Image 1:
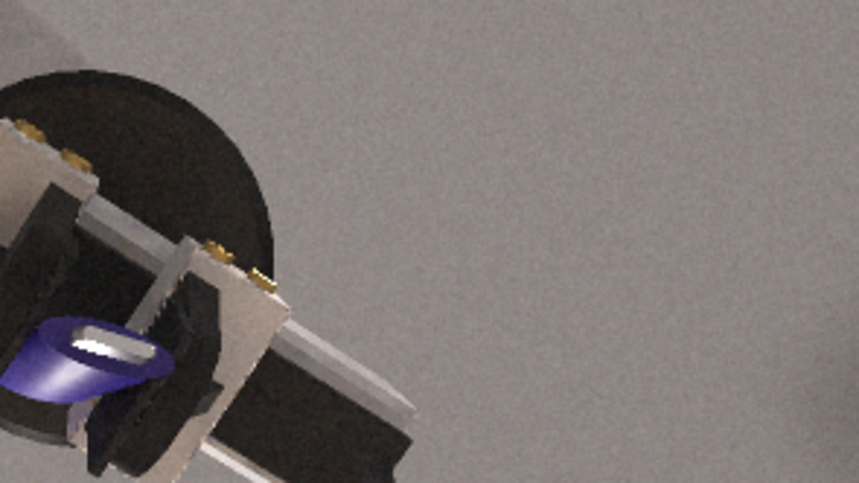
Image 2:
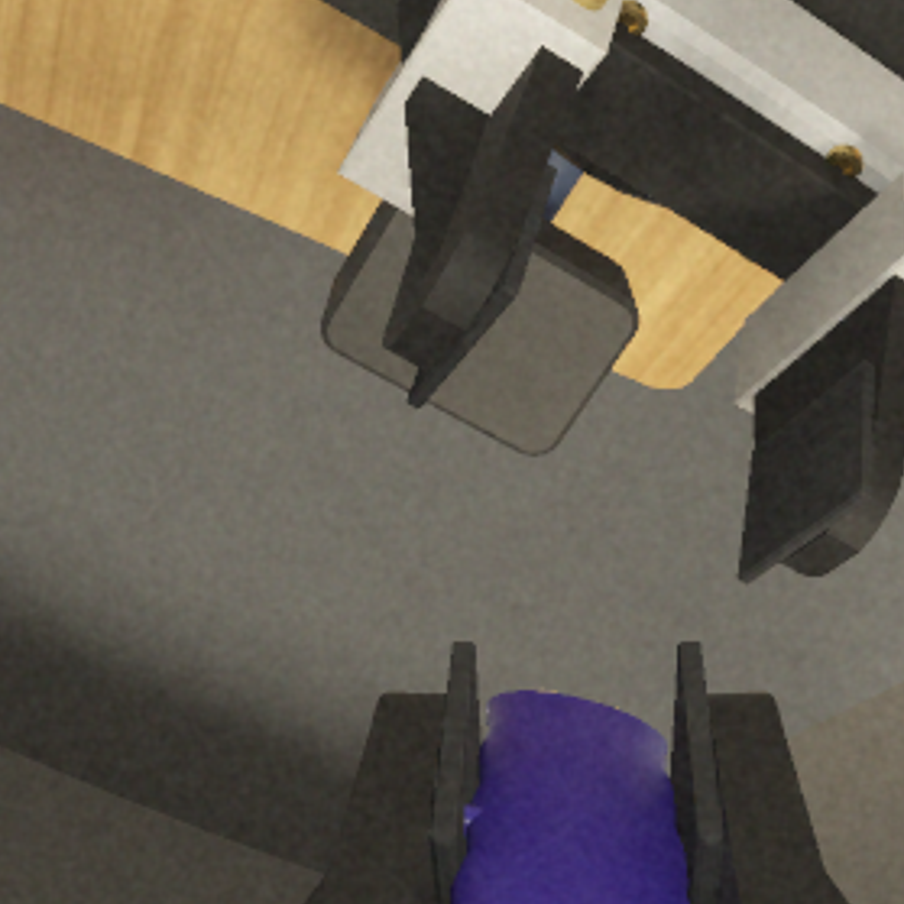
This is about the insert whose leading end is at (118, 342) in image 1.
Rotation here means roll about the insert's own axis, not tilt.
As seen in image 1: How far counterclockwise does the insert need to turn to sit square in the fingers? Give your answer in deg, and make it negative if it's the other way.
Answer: -16
